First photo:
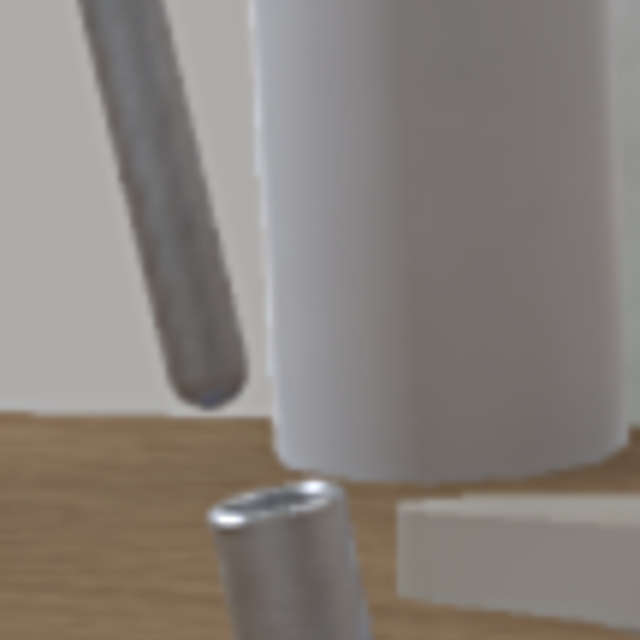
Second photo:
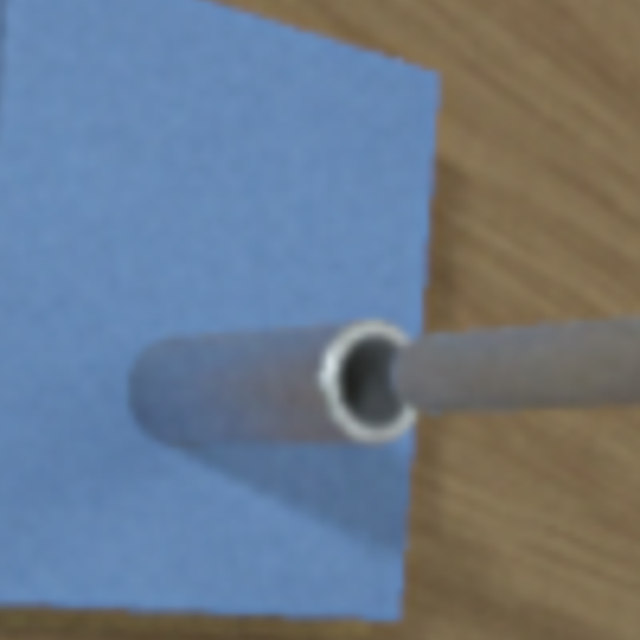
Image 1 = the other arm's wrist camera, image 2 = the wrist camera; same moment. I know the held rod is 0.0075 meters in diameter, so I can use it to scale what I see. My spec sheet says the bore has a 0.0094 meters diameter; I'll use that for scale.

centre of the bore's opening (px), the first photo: (275, 499)
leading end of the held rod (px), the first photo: (216, 408)
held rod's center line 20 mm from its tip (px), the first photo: (166, 193)
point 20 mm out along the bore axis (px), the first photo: (232, 284)
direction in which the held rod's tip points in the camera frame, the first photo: [0.23, 0.97, 0.11]
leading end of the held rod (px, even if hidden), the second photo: (406, 376)
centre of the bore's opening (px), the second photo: (377, 381)
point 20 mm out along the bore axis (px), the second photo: (511, 375)
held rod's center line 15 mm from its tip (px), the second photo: (507, 369)
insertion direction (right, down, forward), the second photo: [-0.73, 0.00, 0.68]
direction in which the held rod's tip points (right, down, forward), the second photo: [-0.71, 0.00, 0.71]
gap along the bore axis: 9.1 mm
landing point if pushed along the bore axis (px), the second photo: (348, 379)
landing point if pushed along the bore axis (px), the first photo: (236, 505)
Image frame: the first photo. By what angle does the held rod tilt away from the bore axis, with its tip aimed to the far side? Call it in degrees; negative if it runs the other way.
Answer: -1
